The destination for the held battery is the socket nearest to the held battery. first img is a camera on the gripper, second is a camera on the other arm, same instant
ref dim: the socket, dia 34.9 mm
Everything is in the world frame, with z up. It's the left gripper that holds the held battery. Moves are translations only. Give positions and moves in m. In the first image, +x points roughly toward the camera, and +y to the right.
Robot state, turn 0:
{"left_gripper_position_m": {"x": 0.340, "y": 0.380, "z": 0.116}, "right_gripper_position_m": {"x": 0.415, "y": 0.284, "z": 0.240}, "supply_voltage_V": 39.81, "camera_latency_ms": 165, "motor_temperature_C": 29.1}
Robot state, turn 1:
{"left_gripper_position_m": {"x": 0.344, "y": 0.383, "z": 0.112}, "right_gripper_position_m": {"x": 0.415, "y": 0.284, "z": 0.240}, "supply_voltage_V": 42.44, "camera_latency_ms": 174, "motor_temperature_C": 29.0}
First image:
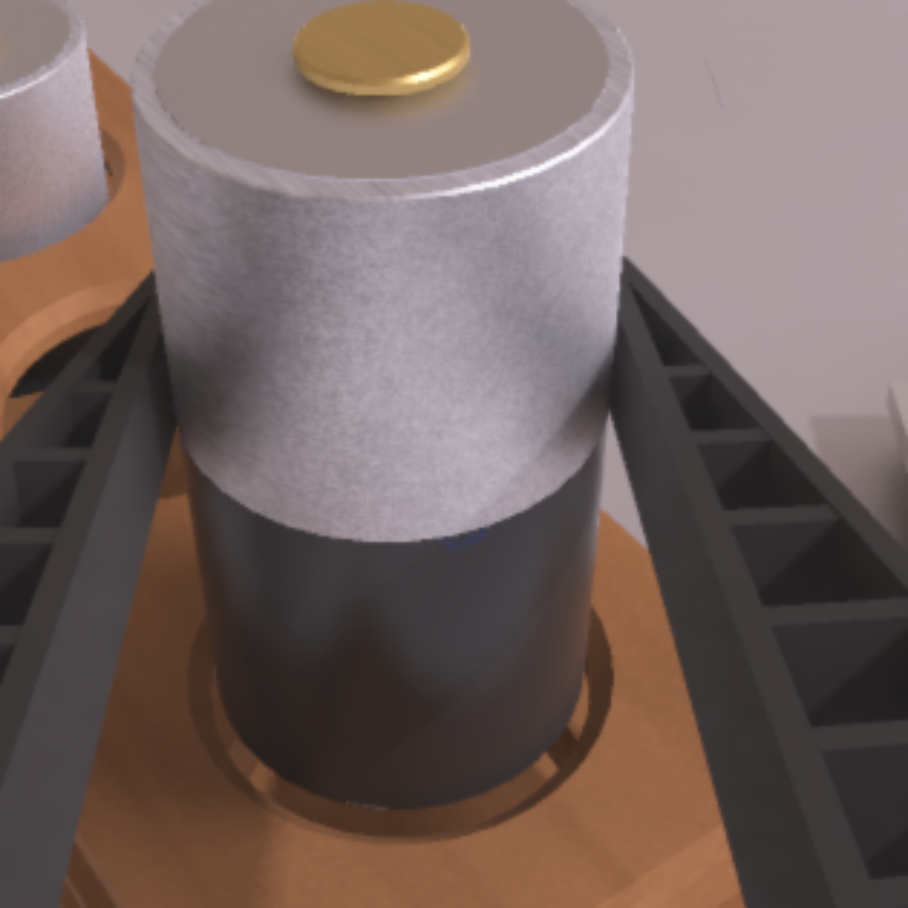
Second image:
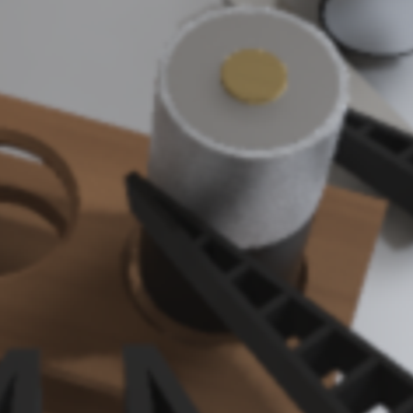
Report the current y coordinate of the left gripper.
0.383 m
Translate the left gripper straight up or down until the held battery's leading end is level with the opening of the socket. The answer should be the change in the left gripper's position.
{"x": 0.000, "y": 0.000, "z": -0.002}
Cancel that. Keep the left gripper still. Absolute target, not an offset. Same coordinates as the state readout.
{"x": 0.344, "y": 0.383, "z": 0.112}
